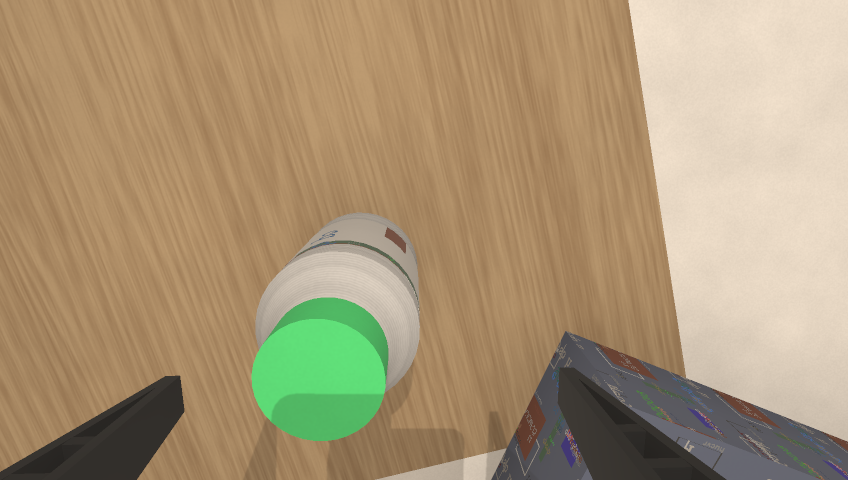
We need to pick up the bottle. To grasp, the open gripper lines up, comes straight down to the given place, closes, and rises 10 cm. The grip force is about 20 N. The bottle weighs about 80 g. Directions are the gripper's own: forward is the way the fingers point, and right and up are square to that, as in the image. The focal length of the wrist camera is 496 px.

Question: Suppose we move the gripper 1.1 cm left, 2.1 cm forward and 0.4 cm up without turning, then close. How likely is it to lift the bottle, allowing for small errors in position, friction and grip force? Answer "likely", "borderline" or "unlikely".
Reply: likely

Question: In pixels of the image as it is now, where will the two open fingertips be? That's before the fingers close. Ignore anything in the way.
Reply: (173, 338) and (494, 332)

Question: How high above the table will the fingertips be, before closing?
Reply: 6.4 cm

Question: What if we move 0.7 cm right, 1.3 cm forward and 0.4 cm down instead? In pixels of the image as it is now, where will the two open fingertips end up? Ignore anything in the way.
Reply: (234, 382) and (570, 375)

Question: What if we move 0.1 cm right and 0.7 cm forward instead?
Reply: (200, 378) and (554, 370)

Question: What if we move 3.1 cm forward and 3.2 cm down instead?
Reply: (242, 438) and (523, 431)

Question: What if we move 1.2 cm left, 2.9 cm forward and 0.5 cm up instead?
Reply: (186, 324) and (488, 318)

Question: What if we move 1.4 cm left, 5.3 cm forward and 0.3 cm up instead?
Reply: (212, 302) and (470, 298)

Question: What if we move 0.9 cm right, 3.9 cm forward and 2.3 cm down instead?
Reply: (276, 394) and (546, 388)

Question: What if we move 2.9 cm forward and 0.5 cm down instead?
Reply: (230, 357) and (528, 351)
